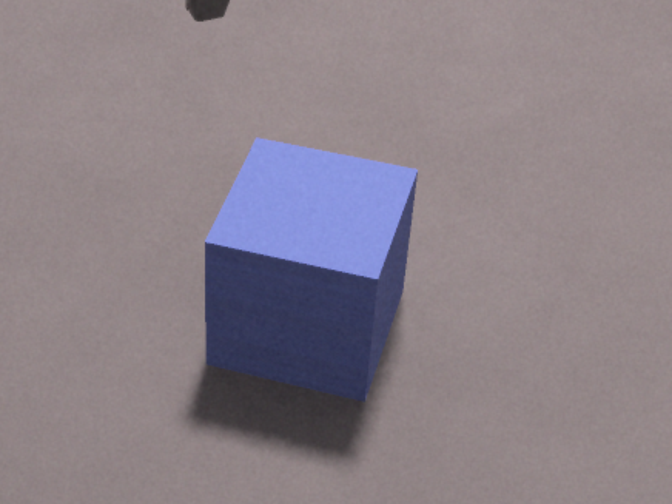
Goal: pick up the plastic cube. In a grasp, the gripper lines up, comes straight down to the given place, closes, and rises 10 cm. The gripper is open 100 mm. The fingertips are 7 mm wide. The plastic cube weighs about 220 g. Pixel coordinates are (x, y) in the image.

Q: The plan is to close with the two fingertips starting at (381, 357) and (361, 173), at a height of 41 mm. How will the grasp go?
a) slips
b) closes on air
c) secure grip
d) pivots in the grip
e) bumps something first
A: c
